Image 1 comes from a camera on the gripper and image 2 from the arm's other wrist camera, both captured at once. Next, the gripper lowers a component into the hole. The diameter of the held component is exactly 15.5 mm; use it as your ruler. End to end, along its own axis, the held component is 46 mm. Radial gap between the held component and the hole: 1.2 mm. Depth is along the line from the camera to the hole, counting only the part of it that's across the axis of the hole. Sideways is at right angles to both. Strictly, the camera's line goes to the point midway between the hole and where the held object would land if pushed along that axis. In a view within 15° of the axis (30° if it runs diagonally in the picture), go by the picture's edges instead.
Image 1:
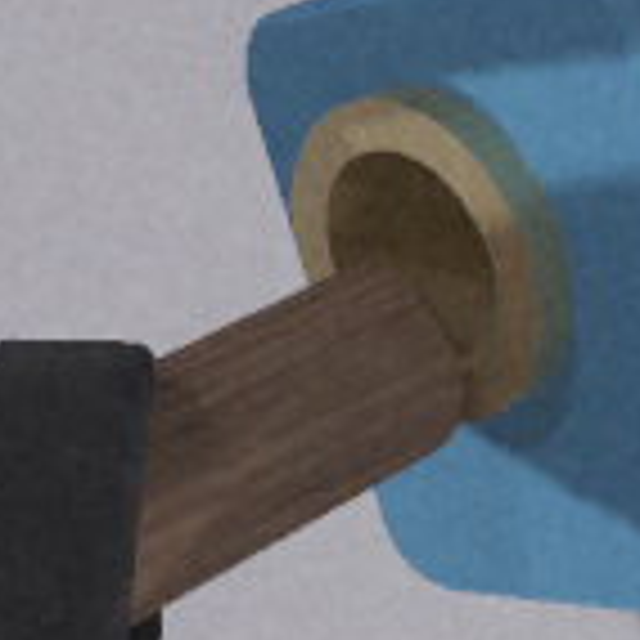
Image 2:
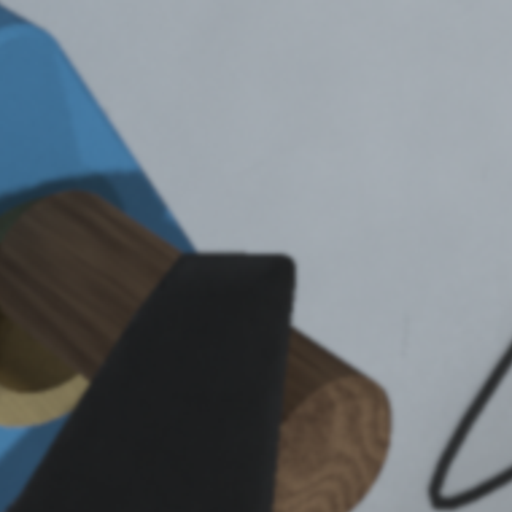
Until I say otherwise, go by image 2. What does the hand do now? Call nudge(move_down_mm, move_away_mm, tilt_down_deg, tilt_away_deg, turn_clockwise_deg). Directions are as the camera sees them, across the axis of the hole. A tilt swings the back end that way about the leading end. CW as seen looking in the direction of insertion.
nudge(5.1, 6.4, 0, 0, 0)
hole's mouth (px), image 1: (408, 262)
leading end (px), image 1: (401, 353)
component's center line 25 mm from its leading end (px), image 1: (147, 486)
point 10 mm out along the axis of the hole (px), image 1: (311, 310)
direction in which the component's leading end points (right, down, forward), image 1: [0.73, -0.29, 0.62]
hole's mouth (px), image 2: (54, 317)
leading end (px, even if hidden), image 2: (51, 253)
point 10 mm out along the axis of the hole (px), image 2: (106, 358)
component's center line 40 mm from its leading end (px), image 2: (292, 430)
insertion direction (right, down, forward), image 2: [-0.69, -0.32, 0.65]
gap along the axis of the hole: 0.2 mm
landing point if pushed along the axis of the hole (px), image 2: (50, 252)
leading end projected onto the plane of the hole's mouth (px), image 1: (403, 352)
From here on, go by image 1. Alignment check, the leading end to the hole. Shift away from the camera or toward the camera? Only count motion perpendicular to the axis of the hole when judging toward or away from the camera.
toward
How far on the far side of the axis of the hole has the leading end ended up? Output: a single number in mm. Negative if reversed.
5.7
